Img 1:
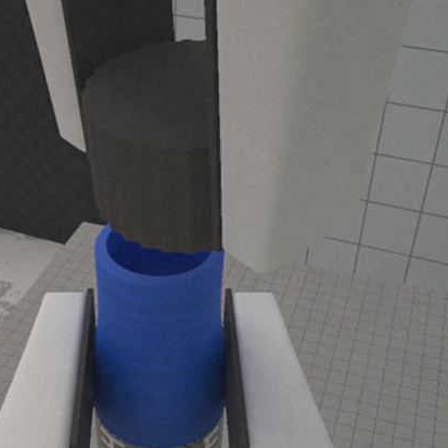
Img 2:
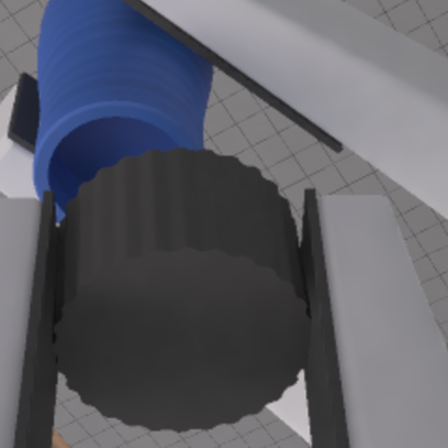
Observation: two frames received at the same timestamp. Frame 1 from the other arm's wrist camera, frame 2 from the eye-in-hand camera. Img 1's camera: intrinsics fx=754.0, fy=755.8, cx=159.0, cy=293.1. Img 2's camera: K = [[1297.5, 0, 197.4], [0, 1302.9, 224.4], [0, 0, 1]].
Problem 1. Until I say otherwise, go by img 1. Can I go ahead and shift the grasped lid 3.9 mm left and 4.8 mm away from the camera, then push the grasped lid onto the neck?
Not yet. Tilt the grasped lid's rear end 2.7 degrees right and 5.2 degrees away from the camera, pivoting on its leading end. Then make that move, and slide it straight on.
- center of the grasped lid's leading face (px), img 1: (189, 190)
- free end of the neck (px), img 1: (159, 242)
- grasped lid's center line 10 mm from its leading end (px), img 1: (187, 121)
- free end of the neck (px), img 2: (118, 178)
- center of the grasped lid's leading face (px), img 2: (177, 243)
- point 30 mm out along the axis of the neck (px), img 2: (107, 365)
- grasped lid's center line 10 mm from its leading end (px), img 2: (181, 314)
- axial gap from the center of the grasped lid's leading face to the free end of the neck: 11.8 mm
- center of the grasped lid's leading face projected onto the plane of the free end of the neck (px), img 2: (176, 178)
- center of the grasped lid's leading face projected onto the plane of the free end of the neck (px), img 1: (187, 264)
